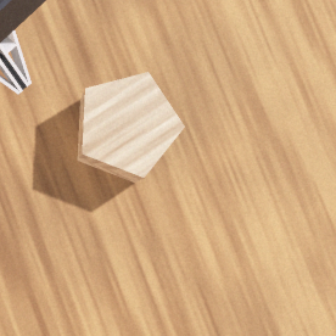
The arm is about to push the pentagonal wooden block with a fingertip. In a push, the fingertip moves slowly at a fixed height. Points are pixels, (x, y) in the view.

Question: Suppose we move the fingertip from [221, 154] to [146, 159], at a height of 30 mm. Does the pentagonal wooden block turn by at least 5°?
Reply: Yes.
